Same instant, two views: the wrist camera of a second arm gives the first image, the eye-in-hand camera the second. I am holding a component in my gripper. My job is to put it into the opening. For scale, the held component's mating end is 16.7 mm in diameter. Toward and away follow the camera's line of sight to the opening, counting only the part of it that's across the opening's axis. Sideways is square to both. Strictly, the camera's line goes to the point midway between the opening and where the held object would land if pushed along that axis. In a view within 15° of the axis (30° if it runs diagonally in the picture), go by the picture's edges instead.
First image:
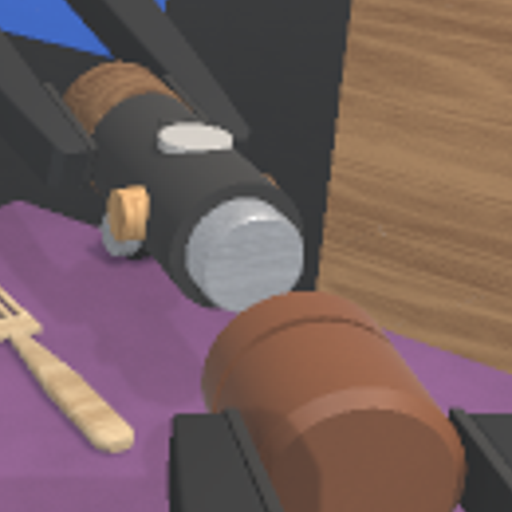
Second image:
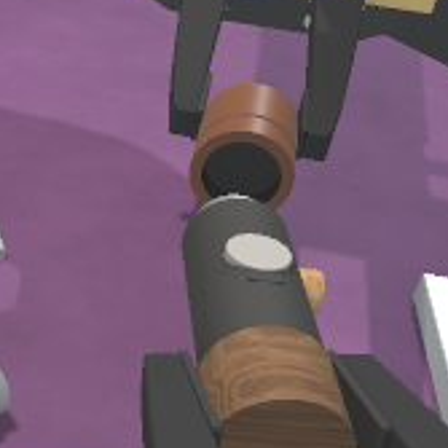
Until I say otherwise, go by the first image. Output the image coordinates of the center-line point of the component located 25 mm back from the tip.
(192, 201)

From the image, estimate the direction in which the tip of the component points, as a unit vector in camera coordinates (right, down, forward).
[0.19, 0.44, -0.88]

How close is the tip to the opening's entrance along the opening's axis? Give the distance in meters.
0.028 m

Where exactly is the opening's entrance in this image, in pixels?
(295, 376)

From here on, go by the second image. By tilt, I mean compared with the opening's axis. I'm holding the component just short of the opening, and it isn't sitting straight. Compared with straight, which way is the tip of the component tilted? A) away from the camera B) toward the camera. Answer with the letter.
A

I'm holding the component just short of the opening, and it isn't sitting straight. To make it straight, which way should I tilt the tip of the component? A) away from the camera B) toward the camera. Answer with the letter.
B

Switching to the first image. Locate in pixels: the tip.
(254, 266)

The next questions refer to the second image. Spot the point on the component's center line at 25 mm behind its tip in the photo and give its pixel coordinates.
(245, 293)

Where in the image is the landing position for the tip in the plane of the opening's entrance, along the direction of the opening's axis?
(241, 161)

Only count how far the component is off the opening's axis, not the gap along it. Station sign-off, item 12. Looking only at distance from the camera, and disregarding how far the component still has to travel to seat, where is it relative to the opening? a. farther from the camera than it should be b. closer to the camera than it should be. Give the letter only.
b

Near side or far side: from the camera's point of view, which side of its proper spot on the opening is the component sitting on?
Near side

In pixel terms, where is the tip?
(230, 226)

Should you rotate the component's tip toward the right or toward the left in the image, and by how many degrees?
Toward the right, 11.4°

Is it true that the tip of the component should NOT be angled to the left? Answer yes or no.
yes

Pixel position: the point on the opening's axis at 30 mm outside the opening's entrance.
(229, 245)

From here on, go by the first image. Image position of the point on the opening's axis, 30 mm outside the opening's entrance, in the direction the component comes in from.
(244, 286)

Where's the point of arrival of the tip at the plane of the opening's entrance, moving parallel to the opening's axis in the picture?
(304, 349)

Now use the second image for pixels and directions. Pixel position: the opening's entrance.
(240, 176)

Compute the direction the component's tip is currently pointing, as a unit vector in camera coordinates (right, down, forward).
[0.10, -0.56, 0.82]
